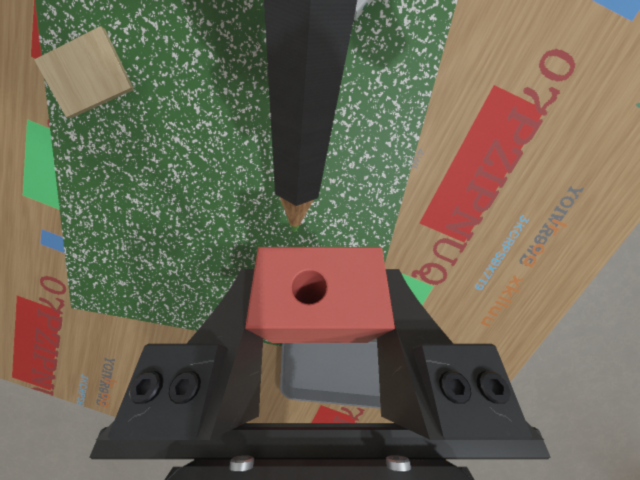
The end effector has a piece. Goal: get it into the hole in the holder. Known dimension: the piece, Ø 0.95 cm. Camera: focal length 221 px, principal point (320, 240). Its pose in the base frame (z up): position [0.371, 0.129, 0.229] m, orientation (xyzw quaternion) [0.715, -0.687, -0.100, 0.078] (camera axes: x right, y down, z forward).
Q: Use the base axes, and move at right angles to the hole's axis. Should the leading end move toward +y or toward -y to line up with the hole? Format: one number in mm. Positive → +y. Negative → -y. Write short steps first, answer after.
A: Move to the right ≈ 1.5 mm, along [0.17, -0.97, -0.17]
Move away from the viewer ≈ -10.2 mm, along [0.69, 0.24, -0.68]
y: 1.5 × -0.97 + -10.2 × 0.24 = -3.9 mm
Final answer: -3.9
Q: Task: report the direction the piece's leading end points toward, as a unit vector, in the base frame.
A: [-0.70, 0.14, -0.70]
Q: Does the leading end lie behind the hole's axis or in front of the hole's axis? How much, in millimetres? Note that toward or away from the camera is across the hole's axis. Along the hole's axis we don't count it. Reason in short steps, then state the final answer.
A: Leading end at (294, 230), hole at (309, 286)
Gap along the axis ≈ 15.4 mm
Pushed straight in, it lands at (299, 256)
Its miss has a component of 30.8 px away from the viewer
Scale that way ≈ 3.03 px/mm
Offset = 30.8 / 3.03 = 10.2 mm
Final answer: behind, 10.2 mm
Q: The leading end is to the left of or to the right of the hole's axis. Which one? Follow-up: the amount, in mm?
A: left, 1.5 mm
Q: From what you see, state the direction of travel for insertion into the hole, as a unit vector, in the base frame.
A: [-0.70, 0.00, -0.71]
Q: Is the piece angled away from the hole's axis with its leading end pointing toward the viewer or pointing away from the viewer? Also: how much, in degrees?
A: away, 2 degrees
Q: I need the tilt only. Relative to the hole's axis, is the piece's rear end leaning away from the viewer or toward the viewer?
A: toward
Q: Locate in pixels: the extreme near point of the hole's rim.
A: (312, 303)
